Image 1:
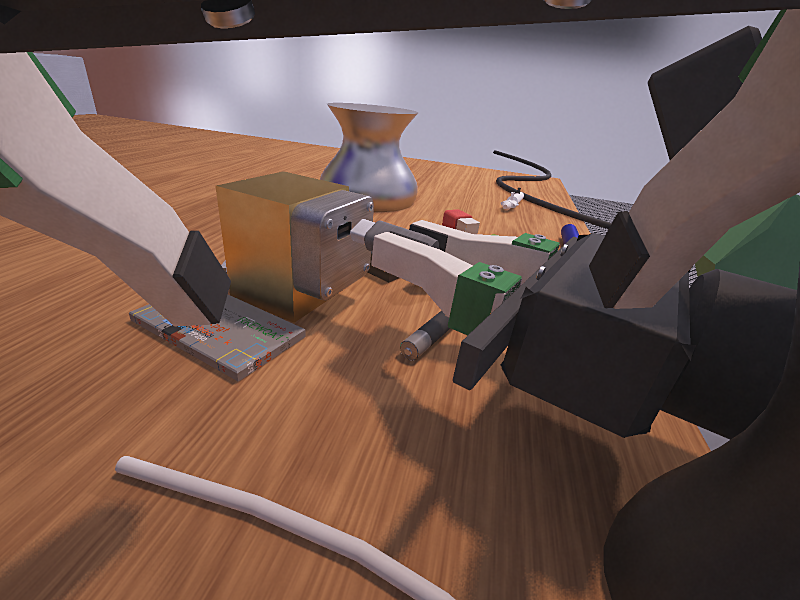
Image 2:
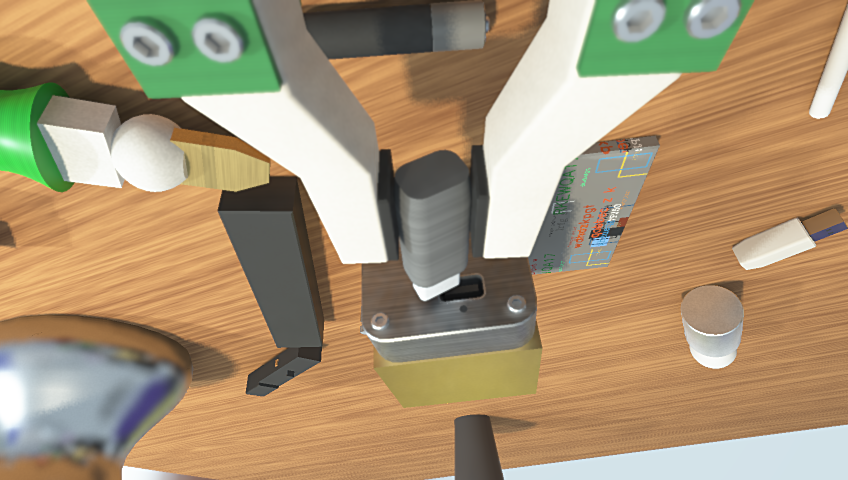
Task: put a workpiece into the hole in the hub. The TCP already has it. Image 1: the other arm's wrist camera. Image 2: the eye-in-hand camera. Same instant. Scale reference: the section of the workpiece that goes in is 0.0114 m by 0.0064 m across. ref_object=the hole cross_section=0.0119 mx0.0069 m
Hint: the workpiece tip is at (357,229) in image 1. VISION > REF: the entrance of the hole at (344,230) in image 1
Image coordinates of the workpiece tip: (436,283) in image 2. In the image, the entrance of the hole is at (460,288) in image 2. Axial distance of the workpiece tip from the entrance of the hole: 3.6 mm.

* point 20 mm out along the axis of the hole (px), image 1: (380,240)
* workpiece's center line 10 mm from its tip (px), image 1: (373,235)
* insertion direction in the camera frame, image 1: [-0.89, -0.29, 0.36]
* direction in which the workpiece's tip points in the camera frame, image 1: [-0.83, -0.35, 0.44]
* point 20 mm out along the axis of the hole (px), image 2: (453,248)
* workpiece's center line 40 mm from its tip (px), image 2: (432,182)
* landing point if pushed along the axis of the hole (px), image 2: (438,289)
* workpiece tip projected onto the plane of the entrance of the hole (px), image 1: (351,227)
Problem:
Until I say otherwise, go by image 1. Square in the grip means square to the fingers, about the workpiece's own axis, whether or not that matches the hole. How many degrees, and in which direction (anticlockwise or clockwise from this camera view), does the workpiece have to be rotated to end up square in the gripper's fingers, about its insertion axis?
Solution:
27°, clockwise
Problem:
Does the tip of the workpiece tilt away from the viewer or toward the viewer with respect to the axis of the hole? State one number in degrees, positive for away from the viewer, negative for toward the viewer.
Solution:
6
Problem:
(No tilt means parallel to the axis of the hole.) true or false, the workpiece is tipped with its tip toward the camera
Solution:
false
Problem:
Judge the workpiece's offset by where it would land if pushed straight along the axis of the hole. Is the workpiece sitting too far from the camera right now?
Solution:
Yes
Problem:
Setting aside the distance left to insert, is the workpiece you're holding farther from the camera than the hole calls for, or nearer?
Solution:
Farther
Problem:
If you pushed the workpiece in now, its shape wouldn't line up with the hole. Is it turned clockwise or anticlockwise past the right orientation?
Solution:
It's turned anticlockwise past it.
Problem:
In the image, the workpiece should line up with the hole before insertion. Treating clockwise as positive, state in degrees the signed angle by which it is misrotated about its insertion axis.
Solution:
-24°
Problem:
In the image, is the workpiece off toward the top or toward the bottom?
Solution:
Top
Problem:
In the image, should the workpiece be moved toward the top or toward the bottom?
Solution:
Bottom
